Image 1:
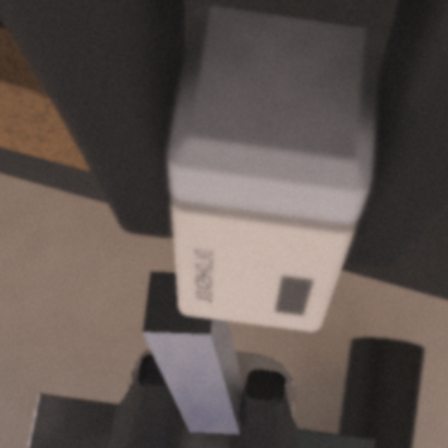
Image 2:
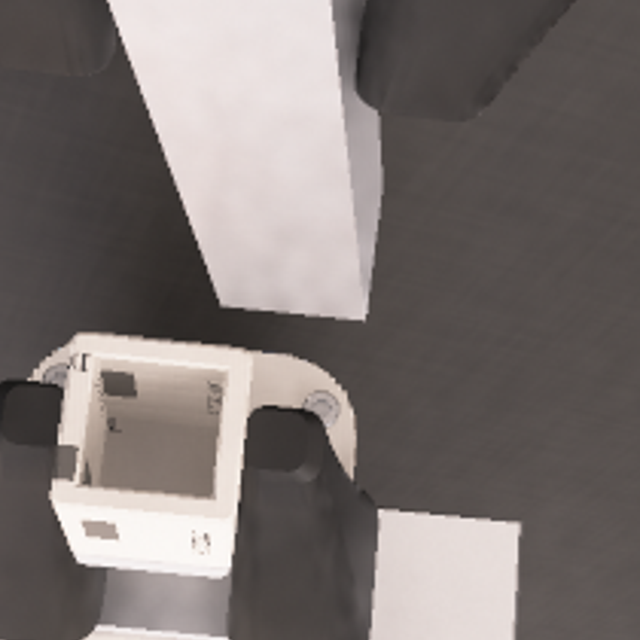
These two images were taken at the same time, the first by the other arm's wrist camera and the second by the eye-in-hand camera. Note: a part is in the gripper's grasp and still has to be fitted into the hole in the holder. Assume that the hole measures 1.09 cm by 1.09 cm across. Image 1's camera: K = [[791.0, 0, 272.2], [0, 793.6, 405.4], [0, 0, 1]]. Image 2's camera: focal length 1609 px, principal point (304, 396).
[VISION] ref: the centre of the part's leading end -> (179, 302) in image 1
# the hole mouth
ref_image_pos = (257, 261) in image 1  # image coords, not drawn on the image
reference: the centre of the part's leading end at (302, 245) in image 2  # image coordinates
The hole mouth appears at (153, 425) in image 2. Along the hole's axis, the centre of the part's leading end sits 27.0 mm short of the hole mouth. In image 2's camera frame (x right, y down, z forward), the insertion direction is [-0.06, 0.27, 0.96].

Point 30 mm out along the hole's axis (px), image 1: (243, 361)
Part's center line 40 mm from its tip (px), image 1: (213, 399)
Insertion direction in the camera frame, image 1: [0.08, -0.31, -0.95]
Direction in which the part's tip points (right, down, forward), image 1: [-0.05, -0.34, -0.94]
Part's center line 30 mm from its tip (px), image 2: (259, 26)
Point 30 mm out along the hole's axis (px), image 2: (140, 306)
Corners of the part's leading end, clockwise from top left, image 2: (241, 172), (382, 185), (365, 320), (221, 306)
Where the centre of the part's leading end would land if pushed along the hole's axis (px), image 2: (282, 362)
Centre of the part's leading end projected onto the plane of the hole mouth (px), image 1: (172, 196)
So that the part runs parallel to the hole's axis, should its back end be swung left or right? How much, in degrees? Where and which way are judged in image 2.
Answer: Right, 8°
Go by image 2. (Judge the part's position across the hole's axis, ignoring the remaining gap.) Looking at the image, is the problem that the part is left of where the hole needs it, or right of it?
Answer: It's right of it.
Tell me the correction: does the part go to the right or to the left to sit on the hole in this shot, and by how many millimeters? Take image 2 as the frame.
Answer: To the left, 10 millimeters
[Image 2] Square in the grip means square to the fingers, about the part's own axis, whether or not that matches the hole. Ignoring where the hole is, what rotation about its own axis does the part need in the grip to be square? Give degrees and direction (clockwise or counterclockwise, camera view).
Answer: 2° counterclockwise
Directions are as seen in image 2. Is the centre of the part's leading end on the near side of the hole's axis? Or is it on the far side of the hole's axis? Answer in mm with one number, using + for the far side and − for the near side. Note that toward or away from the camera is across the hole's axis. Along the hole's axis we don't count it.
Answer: +6
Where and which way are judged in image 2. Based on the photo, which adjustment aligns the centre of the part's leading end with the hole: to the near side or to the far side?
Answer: Near side
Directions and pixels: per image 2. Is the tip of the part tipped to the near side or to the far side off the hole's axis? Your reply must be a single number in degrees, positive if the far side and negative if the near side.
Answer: 0
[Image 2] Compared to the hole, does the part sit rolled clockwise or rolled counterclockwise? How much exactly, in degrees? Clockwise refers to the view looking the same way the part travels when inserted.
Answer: Clockwise, 2°
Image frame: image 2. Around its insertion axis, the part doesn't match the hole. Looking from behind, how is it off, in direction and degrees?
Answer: Clockwise by 2°
